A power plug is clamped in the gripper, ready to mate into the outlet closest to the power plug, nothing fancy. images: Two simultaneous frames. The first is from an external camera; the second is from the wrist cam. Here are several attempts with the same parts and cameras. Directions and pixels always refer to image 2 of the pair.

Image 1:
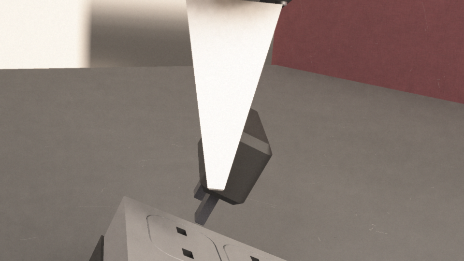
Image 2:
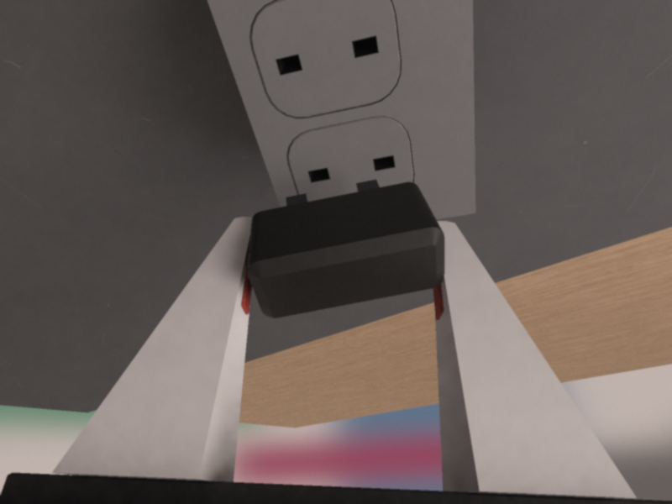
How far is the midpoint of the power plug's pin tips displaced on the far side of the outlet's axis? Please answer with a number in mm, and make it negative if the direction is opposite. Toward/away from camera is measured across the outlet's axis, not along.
1.0
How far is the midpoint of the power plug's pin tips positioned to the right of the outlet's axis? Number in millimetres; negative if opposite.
-5.9
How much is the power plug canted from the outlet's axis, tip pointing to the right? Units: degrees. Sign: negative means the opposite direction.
-8
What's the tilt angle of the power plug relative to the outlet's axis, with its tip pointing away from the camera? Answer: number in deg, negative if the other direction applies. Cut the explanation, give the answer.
3
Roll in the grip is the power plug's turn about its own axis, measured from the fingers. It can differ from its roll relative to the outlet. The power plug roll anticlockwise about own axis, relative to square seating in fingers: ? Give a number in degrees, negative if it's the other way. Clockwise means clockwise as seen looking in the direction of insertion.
10
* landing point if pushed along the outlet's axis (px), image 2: (333, 171)
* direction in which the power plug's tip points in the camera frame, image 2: [-0.09, -0.61, 0.79]

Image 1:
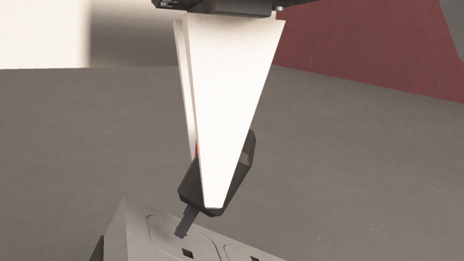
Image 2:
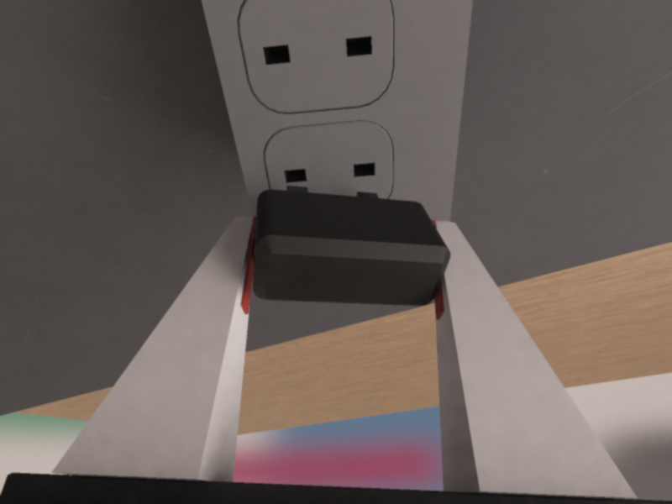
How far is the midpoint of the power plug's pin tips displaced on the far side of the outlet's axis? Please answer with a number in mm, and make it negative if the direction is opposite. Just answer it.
3.7
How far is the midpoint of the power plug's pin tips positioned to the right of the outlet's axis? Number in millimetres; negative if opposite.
0.3
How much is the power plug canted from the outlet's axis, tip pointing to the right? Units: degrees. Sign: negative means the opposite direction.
-6
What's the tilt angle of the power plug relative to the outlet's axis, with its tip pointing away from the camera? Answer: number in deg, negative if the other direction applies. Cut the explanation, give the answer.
3
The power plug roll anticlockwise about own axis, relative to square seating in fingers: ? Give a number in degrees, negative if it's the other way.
-9
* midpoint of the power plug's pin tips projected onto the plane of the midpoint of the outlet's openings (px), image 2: (331, 183)
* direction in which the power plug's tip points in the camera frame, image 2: [-0.11, -0.59, 0.80]

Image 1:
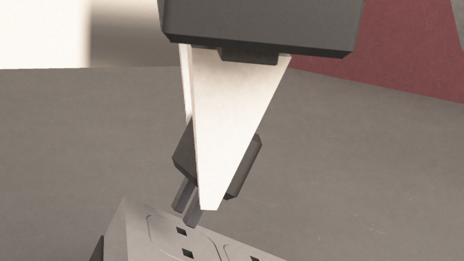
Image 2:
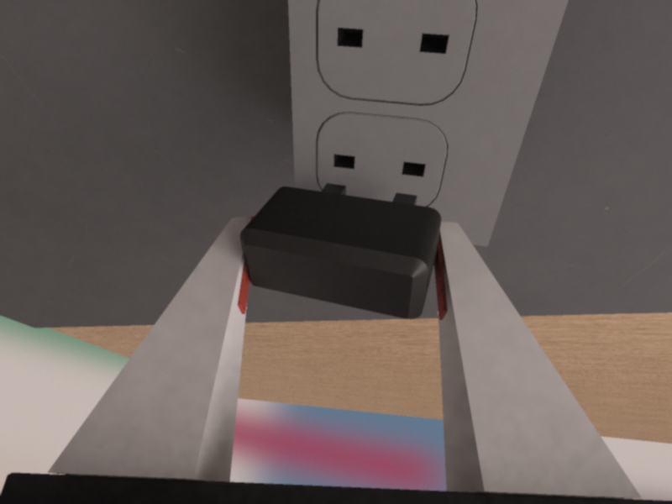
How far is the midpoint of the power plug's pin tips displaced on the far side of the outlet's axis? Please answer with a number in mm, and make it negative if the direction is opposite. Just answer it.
5.4
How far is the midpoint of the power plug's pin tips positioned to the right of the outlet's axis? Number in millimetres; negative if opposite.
-0.3
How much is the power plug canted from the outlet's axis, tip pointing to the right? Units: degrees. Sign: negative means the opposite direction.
8
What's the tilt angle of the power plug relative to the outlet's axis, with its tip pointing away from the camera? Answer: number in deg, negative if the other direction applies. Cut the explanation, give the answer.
1
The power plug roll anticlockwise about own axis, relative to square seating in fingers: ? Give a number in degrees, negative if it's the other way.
1
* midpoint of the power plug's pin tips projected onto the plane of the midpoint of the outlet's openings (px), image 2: (374, 179)
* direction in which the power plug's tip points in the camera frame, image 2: [0.33, -0.59, 0.74]

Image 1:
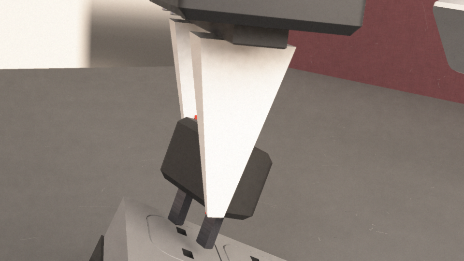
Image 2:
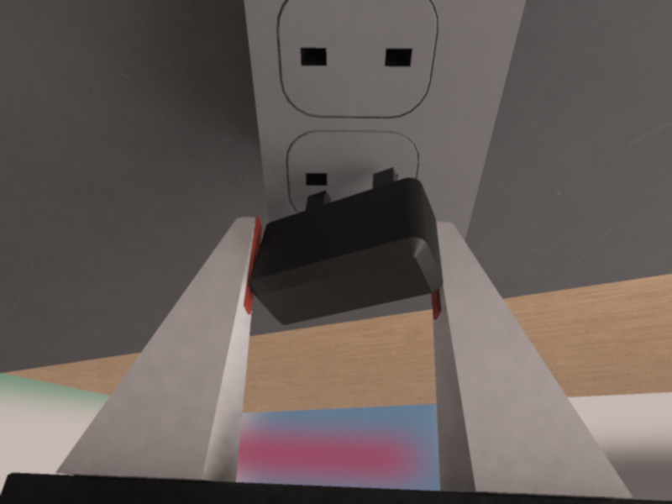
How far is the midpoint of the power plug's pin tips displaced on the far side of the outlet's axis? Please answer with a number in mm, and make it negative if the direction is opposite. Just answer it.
-0.1
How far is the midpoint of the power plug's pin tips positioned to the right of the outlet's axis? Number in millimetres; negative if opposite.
0.1
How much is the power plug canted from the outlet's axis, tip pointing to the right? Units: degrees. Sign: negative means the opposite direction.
3
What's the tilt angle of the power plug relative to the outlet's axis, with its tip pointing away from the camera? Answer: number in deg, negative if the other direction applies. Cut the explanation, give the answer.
-6
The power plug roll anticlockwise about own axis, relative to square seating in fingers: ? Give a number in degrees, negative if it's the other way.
26
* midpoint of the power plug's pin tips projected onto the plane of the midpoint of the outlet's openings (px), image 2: (351, 179)
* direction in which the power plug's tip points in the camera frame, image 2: [0.10, -0.72, 0.69]

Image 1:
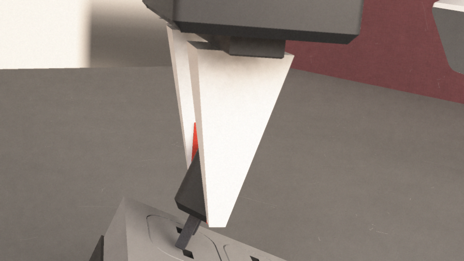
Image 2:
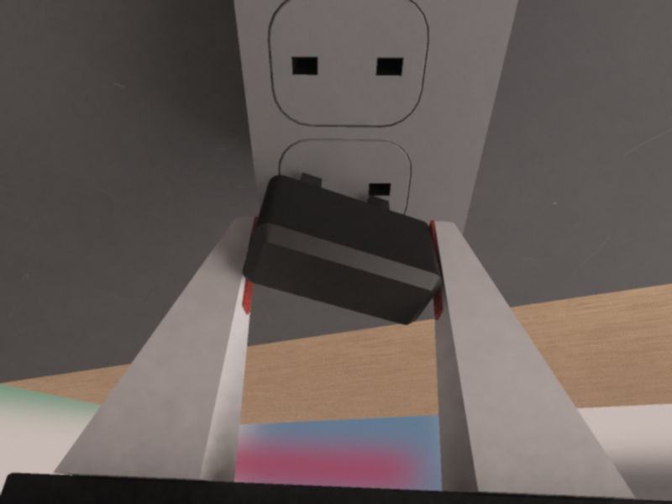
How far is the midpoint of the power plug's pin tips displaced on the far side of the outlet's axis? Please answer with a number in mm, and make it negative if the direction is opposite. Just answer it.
0.1
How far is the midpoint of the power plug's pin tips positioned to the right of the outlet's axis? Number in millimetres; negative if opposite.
0.0
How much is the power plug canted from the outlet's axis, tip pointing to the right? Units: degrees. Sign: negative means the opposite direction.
0
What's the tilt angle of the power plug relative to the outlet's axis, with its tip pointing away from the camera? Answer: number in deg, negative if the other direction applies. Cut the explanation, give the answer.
-1
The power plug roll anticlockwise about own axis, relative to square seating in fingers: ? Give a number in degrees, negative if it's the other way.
-20
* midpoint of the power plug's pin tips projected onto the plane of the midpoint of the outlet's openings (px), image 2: (344, 189)
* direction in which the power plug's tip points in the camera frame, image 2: [0.04, -0.64, 0.77]
